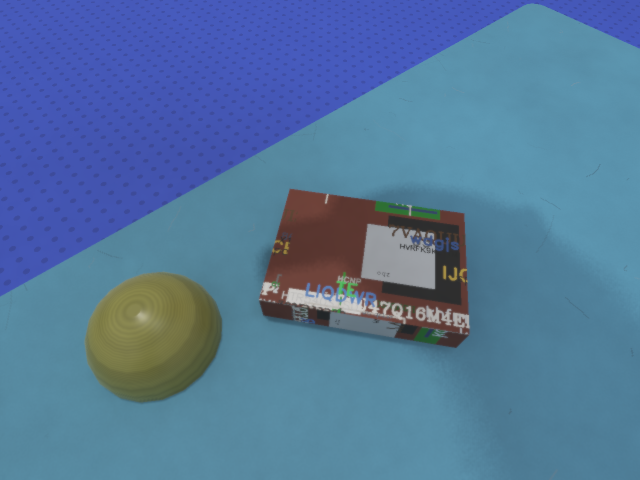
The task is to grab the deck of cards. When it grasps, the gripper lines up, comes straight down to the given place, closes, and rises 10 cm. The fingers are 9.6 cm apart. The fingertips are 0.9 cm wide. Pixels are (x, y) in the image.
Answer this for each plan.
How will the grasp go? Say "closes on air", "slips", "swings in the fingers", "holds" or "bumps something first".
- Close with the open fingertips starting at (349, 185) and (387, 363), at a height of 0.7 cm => holds
